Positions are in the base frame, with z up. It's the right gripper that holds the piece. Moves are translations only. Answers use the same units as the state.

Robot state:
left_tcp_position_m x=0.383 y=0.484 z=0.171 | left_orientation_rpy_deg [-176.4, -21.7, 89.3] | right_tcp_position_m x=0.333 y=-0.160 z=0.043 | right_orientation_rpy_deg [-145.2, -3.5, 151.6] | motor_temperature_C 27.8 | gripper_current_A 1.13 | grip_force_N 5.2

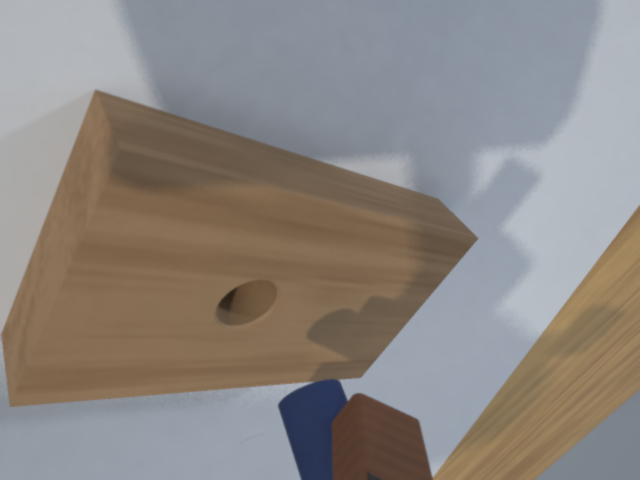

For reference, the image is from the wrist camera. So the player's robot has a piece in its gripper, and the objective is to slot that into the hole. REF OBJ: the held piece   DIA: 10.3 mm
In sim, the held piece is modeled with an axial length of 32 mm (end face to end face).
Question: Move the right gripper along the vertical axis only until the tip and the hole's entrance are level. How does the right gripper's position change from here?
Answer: x=0.000 y=0.000 z=-0.018

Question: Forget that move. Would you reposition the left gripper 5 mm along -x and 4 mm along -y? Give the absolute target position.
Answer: x=0.378 y=0.480 z=0.171
